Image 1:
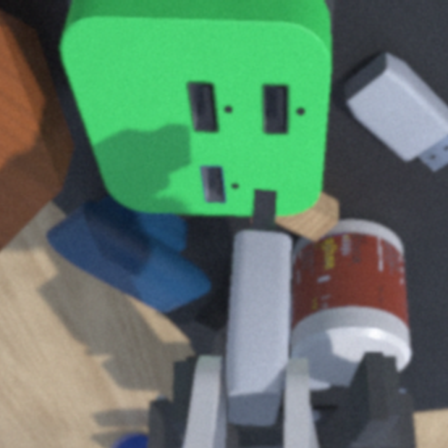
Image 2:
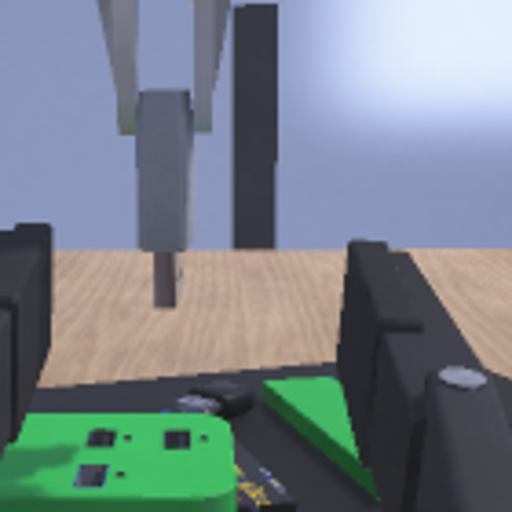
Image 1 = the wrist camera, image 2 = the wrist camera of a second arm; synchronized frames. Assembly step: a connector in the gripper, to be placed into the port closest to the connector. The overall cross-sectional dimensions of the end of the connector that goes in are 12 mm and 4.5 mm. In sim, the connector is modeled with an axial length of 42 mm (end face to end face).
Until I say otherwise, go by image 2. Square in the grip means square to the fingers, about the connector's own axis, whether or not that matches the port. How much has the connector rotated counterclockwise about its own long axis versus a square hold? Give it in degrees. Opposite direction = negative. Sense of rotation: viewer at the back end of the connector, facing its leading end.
-5

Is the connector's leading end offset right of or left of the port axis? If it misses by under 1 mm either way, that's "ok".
Left

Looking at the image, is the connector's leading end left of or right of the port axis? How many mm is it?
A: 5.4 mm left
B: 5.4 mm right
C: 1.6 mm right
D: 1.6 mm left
D

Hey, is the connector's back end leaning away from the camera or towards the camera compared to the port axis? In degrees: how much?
Towards, 2°

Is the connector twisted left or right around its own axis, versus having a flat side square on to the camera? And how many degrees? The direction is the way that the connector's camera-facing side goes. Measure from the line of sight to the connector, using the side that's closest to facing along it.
Hard to tell from this view: probably between 12° left and 18° right. I'd look again from closer, or from another side.

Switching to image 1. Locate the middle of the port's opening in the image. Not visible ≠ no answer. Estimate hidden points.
(275, 110)

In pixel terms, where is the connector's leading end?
(263, 209)

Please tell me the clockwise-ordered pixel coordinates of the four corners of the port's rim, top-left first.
(263, 84), (288, 85), (287, 133), (264, 133)

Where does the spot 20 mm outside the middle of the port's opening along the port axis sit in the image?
(272, 179)

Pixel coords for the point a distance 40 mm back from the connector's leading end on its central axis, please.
(253, 396)

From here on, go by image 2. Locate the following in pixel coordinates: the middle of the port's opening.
(177, 438)

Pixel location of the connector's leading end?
(168, 303)

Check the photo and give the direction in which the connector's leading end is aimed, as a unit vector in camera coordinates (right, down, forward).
[0.02, 0.98, 0.21]

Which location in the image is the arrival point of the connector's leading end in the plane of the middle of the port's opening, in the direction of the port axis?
(169, 438)

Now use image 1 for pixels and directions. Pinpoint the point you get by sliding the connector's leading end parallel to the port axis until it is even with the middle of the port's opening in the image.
(268, 107)
